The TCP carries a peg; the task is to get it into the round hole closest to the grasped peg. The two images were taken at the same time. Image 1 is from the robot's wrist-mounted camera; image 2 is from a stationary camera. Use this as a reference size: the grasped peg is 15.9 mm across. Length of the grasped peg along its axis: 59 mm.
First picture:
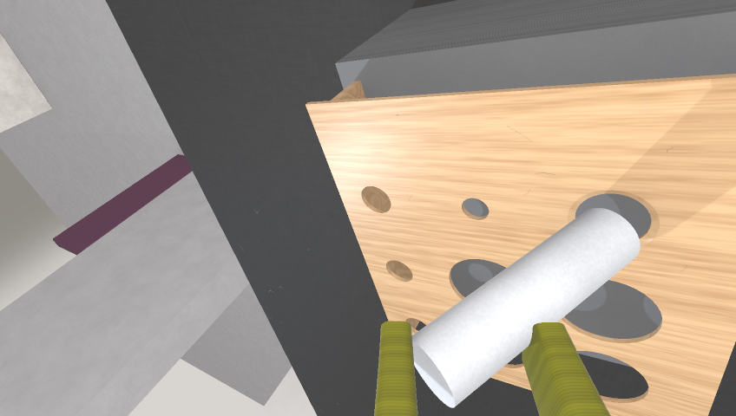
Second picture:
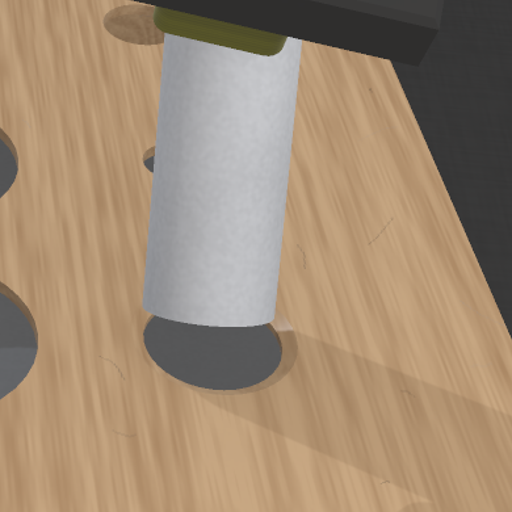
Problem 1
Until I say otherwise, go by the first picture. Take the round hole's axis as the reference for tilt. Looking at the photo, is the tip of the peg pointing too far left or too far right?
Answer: It's pointing too far right.

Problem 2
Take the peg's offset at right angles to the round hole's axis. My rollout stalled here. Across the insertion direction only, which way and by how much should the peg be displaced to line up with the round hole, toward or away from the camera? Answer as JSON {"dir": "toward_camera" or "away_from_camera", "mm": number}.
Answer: {"dir": "toward_camera", "mm": 1.2}

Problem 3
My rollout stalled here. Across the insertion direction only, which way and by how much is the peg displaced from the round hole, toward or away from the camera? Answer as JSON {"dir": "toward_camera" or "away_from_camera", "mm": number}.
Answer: {"dir": "away_from_camera", "mm": 1.2}

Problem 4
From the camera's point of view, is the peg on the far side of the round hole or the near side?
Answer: The far side
